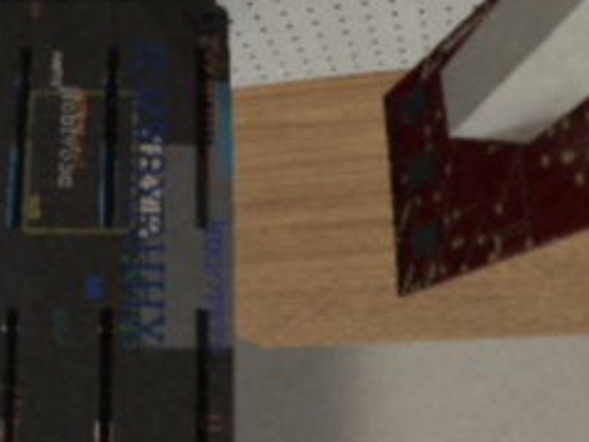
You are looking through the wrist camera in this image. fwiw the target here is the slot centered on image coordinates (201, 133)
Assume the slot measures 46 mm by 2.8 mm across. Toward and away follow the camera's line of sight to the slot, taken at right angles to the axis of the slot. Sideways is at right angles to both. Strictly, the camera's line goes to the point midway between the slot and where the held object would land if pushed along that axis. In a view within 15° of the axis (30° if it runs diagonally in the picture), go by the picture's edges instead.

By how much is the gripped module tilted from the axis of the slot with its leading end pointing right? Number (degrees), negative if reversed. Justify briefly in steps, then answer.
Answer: Leading end at [393, 193]
30 mm back along its center line: [464, 147]
If it were straight, that would be at [445, 143]
The difference has a component of 19.0 px right
At about 5.51 px/mm, that's 19.0 / 5.51 = 3.4 mm
Its rear end leans asin(3.4 / 30) = 7° that way, so its leading end points left
So: -7
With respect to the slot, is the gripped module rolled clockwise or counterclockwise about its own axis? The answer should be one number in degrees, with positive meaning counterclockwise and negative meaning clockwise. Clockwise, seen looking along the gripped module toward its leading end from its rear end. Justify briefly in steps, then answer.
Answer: Across its leading end, its midline runs from [385, 98] to [400, 296]
Matched to the slot, that would run from [386, 98] to [398, 296]
So it's rolled about 1° counterclockwise
So: 1
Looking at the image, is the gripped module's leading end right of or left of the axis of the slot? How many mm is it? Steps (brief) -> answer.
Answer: Leading end at [393, 193], slot at [201, 133]
Gap along the axis ≈ 17.0 mm
Pushed straight in, it lands at [370, 215]
Its miss has a component of 188.8 px right
Scale that way ≈ 4.33 px/mm
Offset = 188.8 / 4.33 = 43.6 mm
So: 43.6 mm right
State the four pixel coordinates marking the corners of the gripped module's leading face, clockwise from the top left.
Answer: [381, 98], [388, 98], [403, 296], [396, 295]
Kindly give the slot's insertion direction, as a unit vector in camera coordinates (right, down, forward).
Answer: [-0.01, 0.13, 0.99]
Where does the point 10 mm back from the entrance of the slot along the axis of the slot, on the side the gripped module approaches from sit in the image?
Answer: [205, 116]
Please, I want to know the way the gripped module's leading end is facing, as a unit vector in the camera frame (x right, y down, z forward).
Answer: [-0.14, 0.11, 0.98]
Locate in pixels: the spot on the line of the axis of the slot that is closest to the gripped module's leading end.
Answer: [208, 103]
